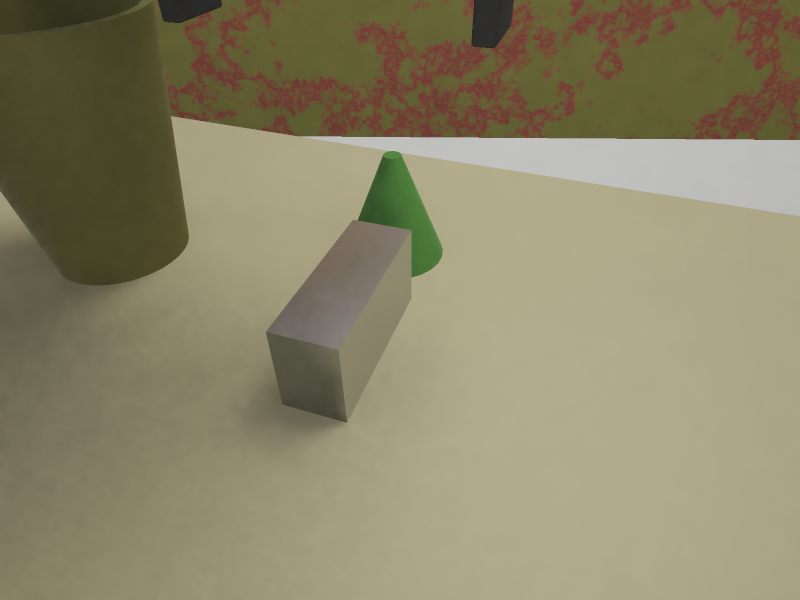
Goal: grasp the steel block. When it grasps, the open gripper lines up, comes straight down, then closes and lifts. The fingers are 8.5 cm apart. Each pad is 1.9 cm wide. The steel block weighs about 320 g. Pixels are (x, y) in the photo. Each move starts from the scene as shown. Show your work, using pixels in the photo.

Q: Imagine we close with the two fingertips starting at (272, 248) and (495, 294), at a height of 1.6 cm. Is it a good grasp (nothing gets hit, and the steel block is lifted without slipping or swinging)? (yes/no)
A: Way in: clear.
The fingers overlap it by 1.5 cm from their tips.
Width at the pads: 2.1 cm
Once gripped, the pads press on it head-on.
Weight: about 320 g
Center of mass: (350, 312), 2.5 cm horizontally from the middle of where it's gripped
The pads can hold that.
Answer: yes

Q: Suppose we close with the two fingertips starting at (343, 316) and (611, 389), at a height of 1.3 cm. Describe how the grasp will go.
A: Way in: a finger hits the steel block at (351, 255).
Answer: A finger hits the steel block on the way in.

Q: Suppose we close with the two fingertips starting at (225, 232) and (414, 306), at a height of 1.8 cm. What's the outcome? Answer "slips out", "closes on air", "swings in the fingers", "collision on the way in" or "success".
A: Way in: a finger hits the cup at (113, 18).
Answer: collision on the way in

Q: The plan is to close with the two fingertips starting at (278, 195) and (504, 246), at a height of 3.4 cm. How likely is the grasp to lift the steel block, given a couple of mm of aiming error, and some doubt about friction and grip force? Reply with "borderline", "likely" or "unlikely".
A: Way in: clear.
Between the pads: nothing. They close 0.3 cm short of it.
Answer: unlikely

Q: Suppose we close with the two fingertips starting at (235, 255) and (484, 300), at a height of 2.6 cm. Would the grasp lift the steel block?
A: Way in: clear.
The fingers overlap it by 0.4 cm from their tips.
Width at the pads: 2.1 cm
Once gripped, the pads press on it head-on.
Weight: about 320 g
Center of mass: (350, 312), 0.5 cm horizontally from the middle of where it's gripped
The pads can hold that.
Answer: Yes.

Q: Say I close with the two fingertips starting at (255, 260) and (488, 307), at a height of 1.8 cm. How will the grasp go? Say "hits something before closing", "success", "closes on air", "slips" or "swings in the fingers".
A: Way in: clear.
The fingers overlap it by 1.3 cm from their tips.
Width at the pads: 2.1 cm
Once gripped, the pads press on it head-on.
Weight: about 320 g
Center of mass: (350, 312), 1.3 cm horizontally from the middle of where it's gripped
The pads can hold that.
Answer: success
